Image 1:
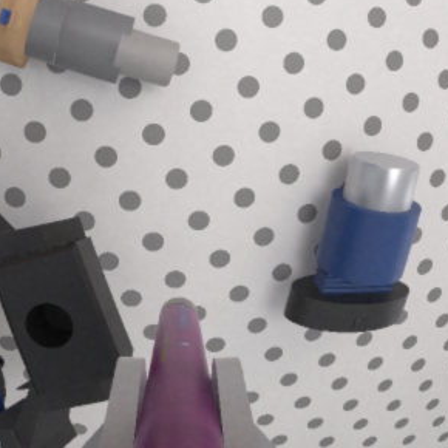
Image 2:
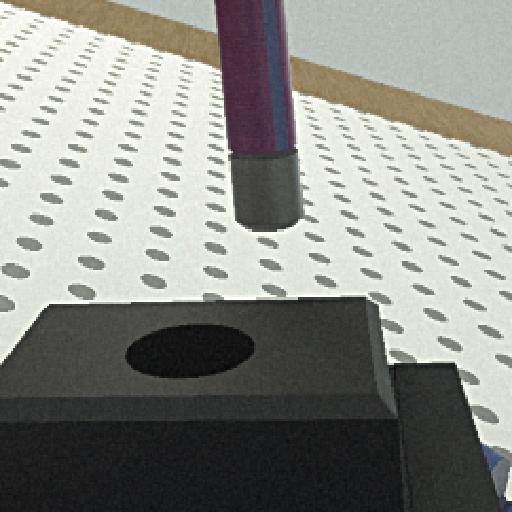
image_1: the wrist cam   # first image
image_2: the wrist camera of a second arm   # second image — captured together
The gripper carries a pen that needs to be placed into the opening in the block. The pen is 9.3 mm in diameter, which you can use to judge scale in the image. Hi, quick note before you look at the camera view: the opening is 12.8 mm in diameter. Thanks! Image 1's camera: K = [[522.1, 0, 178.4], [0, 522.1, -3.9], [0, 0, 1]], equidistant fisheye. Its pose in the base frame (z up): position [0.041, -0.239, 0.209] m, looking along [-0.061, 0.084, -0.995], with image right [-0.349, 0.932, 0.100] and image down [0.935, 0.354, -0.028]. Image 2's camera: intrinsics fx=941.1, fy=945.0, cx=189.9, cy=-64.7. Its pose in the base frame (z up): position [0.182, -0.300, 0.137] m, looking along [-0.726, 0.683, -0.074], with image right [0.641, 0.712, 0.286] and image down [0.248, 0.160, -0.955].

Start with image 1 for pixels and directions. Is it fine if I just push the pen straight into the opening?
Not yet. Move the pen 33 mm to the left and 6 mm toward the bottom of the picture. Then push it straight in.
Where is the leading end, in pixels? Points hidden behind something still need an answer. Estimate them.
(178, 313)
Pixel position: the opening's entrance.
(49, 326)
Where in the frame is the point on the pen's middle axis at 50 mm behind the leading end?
(178, 371)
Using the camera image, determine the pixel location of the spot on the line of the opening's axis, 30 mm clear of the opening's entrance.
(17, 355)
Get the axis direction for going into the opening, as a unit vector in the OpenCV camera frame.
[-0.02, 0.39, 0.92]
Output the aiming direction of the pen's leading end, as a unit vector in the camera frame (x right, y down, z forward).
[0.00, 0.40, 0.92]
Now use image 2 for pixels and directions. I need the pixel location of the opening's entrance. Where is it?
(190, 349)
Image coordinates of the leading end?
(270, 223)
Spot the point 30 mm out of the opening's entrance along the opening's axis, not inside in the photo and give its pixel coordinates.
(167, 42)
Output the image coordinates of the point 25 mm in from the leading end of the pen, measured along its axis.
(252, 33)
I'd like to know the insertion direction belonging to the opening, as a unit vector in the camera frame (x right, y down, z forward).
[0.07, 1.00, -0.02]
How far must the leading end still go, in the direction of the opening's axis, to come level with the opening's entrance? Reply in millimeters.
3 mm
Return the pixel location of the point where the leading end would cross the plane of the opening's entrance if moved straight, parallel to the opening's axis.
(271, 243)
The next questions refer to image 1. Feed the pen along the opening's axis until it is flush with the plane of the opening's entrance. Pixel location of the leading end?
(178, 311)
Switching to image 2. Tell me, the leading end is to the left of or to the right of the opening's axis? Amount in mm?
Right, 10 mm
